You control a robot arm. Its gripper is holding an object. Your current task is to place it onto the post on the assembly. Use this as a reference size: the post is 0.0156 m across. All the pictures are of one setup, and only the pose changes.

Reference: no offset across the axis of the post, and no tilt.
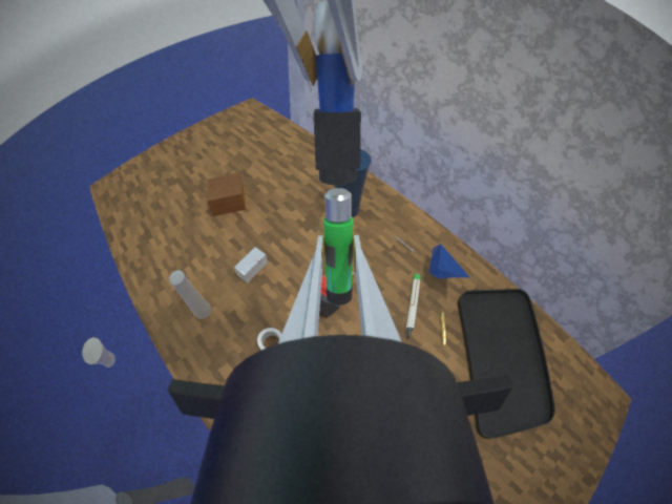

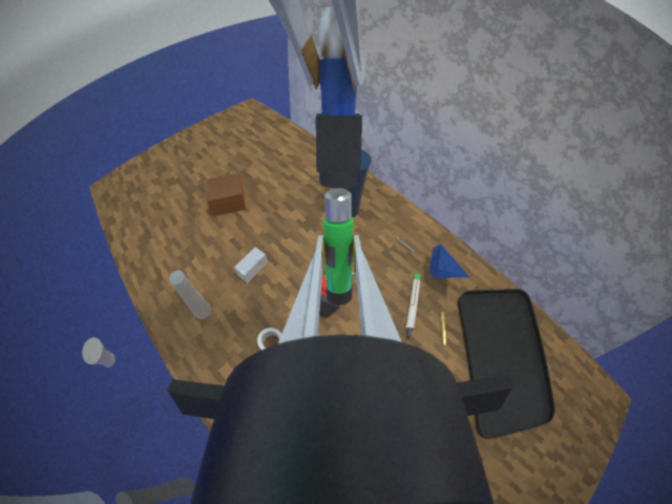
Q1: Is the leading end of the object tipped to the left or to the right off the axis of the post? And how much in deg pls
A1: 1° left

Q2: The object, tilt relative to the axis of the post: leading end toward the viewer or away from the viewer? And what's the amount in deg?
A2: 3° toward

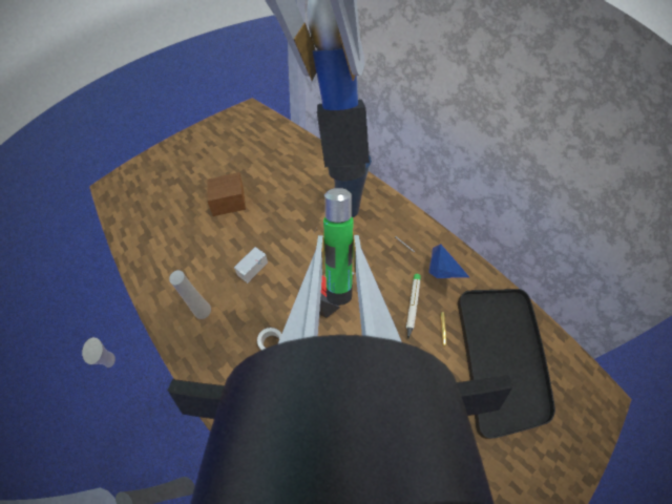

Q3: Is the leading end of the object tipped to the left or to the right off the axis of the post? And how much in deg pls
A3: 5° right

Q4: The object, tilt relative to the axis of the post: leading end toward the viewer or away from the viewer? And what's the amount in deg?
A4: 9° away
